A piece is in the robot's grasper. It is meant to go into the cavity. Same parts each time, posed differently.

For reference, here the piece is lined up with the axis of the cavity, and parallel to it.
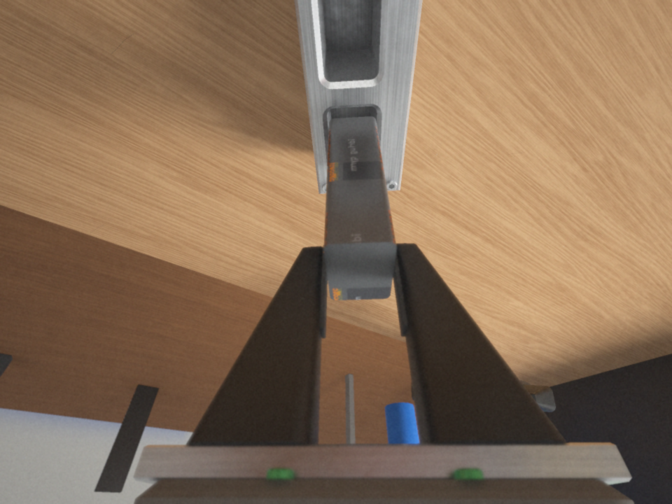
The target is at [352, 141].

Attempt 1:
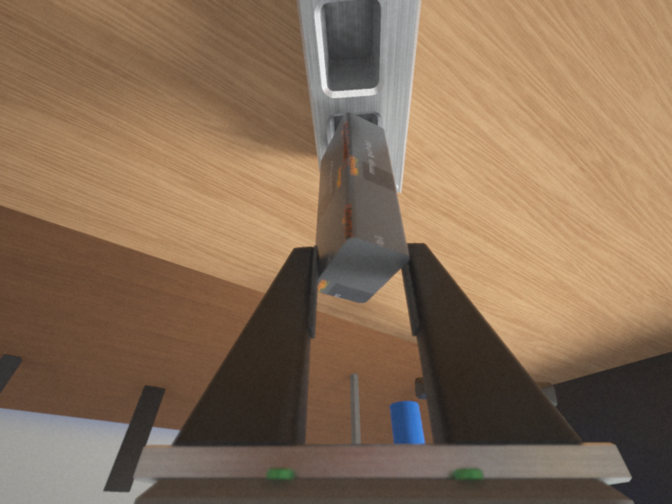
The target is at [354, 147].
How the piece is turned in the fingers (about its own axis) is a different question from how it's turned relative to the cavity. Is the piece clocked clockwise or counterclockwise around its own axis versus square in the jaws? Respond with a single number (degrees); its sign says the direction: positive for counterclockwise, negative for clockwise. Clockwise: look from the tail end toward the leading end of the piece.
-29
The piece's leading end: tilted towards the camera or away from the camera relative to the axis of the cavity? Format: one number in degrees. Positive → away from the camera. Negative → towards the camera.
0
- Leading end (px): [351, 147]
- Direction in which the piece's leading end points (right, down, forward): [0.01, -0.75, 0.66]

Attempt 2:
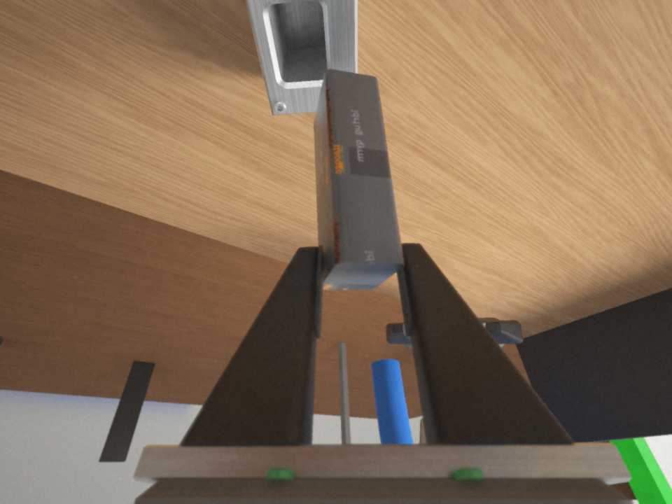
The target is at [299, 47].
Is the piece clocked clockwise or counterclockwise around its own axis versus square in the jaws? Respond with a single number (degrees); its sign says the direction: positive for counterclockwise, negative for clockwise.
-16
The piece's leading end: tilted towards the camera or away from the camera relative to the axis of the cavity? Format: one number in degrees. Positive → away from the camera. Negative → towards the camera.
-15
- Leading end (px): [343, 104]
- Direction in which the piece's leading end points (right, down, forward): [-0.06, -0.93, 0.36]

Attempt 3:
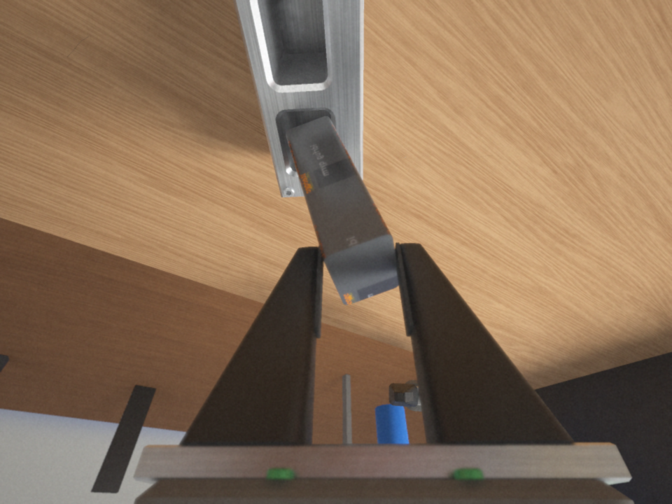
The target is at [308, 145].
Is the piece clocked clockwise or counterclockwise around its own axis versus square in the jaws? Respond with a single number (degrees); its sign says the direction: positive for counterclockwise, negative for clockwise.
11
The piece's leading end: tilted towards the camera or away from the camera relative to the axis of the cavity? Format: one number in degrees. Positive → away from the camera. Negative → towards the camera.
3
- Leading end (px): [316, 151]
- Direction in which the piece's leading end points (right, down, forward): [-0.25, -0.72, 0.64]

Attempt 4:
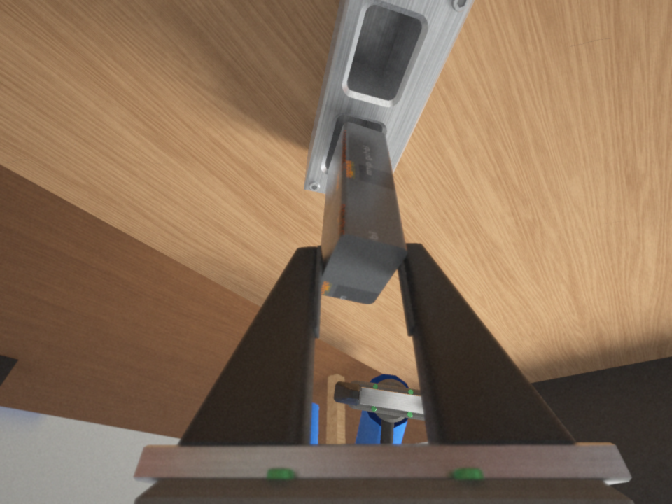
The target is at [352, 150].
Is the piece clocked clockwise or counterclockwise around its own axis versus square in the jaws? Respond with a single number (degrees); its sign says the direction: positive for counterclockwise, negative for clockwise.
-21
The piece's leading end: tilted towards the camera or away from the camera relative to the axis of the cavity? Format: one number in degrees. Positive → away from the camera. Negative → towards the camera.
4
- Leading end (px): [355, 156]
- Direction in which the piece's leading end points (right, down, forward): [0.03, -0.71, 0.70]

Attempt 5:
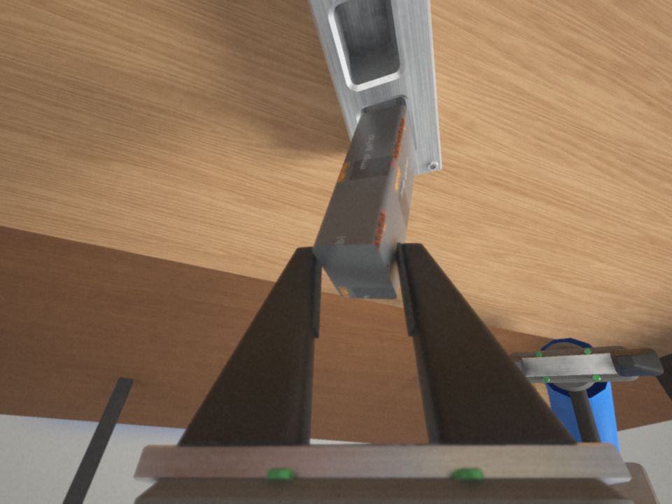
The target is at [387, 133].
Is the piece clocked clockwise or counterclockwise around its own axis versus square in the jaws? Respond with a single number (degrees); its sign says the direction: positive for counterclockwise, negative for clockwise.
17
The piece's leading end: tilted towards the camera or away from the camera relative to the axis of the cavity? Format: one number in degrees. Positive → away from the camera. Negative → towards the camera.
0
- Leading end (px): [389, 139]
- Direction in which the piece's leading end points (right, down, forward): [0.24, -0.78, 0.58]

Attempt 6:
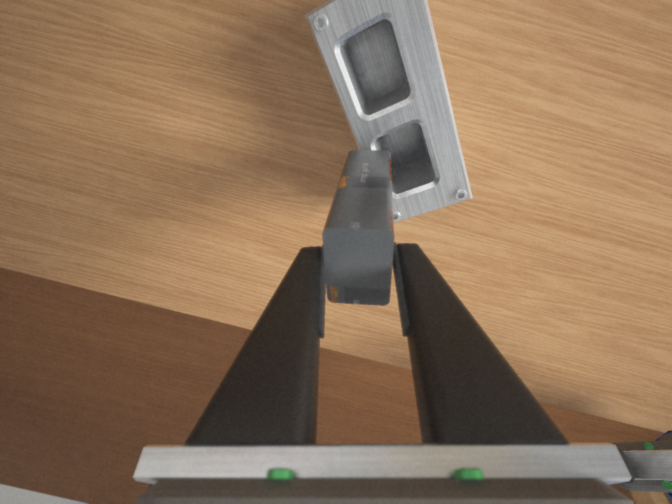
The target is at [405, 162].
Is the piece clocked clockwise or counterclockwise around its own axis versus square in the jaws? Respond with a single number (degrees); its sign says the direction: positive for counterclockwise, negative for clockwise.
-1
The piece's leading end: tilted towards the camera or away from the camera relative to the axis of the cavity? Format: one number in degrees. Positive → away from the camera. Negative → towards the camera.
1
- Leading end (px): [368, 179]
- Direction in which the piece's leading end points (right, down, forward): [0.13, -0.56, 0.81]

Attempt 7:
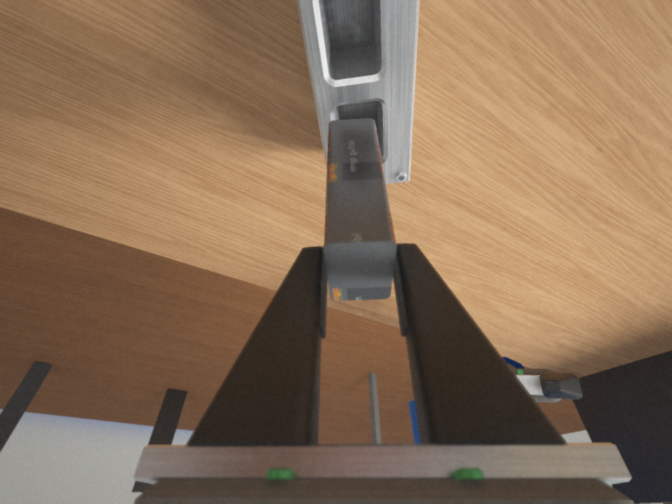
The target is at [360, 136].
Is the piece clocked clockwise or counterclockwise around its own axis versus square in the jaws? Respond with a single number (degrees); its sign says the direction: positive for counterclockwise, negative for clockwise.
0
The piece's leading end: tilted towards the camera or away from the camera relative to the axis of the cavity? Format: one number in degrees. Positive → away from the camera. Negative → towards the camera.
1
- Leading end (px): [352, 149]
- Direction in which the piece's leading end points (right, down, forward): [0.00, -0.75, 0.67]
